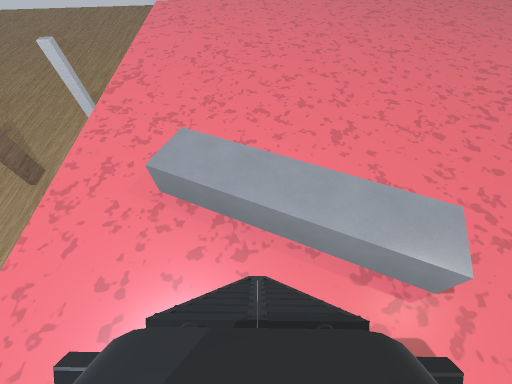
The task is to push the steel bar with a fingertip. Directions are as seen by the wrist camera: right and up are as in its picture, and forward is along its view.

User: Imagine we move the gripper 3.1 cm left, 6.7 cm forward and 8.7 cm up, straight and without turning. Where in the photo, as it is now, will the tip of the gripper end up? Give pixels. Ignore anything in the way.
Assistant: (217, 138)

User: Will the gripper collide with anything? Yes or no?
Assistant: Yes
